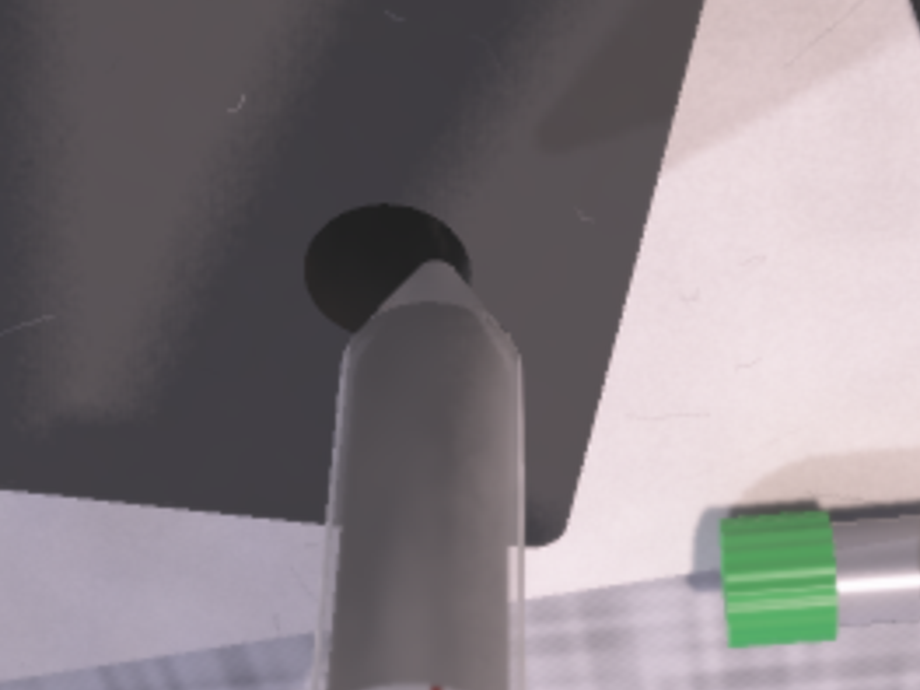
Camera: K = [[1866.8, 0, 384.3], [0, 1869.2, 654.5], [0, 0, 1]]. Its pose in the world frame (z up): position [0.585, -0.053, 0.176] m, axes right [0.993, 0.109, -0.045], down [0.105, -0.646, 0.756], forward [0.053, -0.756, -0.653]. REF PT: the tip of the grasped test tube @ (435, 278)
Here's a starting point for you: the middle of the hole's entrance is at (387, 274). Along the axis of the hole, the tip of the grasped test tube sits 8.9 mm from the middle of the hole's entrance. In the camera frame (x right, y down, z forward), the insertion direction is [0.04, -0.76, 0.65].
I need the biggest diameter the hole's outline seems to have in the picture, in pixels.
168 px
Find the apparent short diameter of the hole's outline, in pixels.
135 px
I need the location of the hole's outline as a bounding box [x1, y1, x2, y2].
[303, 203, 471, 339]
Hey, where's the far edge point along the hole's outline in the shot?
(384, 339)
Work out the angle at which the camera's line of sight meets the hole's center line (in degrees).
38°
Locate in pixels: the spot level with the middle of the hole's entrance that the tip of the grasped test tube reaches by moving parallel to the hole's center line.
(438, 210)
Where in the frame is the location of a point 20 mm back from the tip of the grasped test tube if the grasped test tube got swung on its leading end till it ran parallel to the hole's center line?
(428, 453)
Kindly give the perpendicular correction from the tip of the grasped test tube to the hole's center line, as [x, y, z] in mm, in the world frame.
[-3.5, -7.0, 0.0]
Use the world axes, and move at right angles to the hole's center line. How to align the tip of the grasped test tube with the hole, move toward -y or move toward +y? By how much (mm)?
-y, 7 mm
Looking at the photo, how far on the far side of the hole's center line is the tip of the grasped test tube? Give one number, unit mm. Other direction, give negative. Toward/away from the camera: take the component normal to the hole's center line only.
-7
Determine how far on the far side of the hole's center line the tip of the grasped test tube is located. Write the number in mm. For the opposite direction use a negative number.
-7
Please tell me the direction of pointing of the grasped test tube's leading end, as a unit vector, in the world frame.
[0.00, -0.04, -1.00]
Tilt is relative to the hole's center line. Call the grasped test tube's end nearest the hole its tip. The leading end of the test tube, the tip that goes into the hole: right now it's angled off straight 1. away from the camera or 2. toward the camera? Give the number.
1
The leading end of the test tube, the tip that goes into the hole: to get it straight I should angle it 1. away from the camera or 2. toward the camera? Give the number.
2
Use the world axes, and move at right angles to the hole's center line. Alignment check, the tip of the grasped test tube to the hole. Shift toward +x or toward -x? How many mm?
-x, 3 mm
